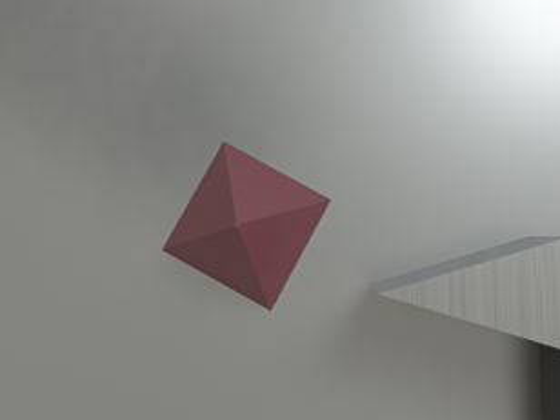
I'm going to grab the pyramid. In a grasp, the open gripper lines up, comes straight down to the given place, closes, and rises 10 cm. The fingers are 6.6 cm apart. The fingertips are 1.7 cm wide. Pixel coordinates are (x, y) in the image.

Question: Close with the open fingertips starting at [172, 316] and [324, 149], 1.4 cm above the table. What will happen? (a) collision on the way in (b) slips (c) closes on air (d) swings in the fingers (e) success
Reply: b
